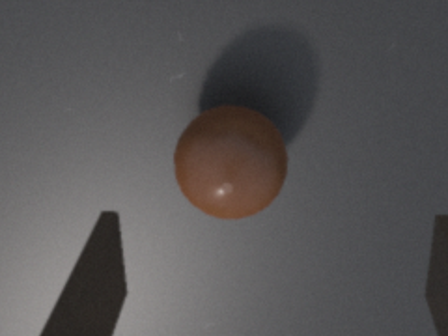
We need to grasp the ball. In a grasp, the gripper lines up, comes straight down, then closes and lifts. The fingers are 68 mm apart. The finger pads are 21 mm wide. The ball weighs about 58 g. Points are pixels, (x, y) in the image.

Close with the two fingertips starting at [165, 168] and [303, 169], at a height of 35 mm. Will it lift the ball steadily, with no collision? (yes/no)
yes
